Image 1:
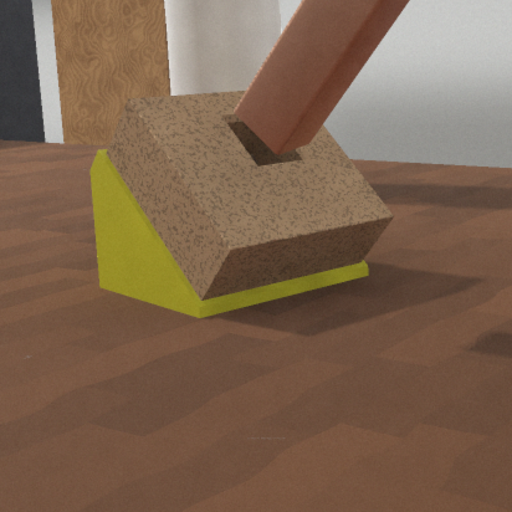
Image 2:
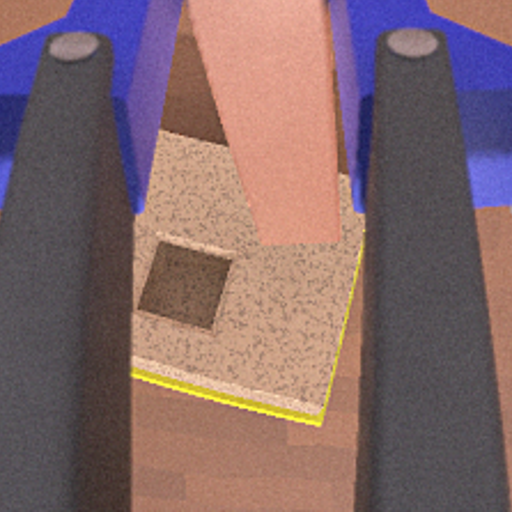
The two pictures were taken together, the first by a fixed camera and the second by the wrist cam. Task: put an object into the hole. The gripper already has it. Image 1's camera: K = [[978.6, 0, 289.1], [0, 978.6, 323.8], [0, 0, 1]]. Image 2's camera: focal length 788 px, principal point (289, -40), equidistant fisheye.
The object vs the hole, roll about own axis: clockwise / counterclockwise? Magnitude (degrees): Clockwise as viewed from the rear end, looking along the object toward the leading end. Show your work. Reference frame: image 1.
Across its leading end, its midline runs from (250, 105) to (294, 149)
Matched to the hole, that would run from (255, 104) to (289, 150)
So it's rolled about 15° counterclockwise
So: counterclockwise, 15 degrees
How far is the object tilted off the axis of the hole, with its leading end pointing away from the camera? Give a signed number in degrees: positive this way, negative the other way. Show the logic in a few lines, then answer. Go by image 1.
If it were straight, the object would be seen about 56° from end-on
It's seen about 61° from end-on
Its rear end leans 61 - 56 = 5° farther from the camera, so its leading end points closer to the camera
So: -5
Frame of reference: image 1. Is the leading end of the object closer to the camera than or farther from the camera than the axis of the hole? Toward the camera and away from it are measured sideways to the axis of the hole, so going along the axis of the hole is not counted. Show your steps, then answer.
Image 1: leading end at (272, 127), hole at (267, 137)
Image 2: leading end at (299, 206), hole at (184, 282)
Let g be the gap along the axis, d the offset away from image 1's camera, and s the offset to the right in image 1
s ≈ -0.1 mm
In image 1 it looks 3.5 mm out along the axis: 0.83 g + 0.56 d = 3.5
In image 2 it looks 33.2 mm across the axis (right is positive): -1.0 d - 0.07 s = 33.2
Solving: g = 26.6 mm, d = -33.2 mm
So: closer
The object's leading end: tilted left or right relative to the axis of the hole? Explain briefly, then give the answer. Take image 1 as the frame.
Leading end at (272, 127)
30 mm back along its center line: (323, 50)
If it were straight, that would be at (314, 50)
The difference has a component of 7.8 px right
At about 3.48 px/mm, that's 7.8 / 3.48 = 2.2 mm
Its rear end leans asin(2.2 / 30) = 4° that way, so its leading end points left
So: left
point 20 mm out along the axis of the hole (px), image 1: (290, 94)
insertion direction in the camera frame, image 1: [-0.42, 0.60, 0.68]
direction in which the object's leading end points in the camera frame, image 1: [-0.50, 0.62, 0.60]
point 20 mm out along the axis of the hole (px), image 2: (177, 262)
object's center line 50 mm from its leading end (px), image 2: (282, 110)
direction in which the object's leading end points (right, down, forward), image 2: [0.08, 0.64, 0.76]
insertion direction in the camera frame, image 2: [-0.04, 0.62, 0.78]
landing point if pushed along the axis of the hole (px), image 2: (295, 239)
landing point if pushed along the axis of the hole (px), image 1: (239, 188)
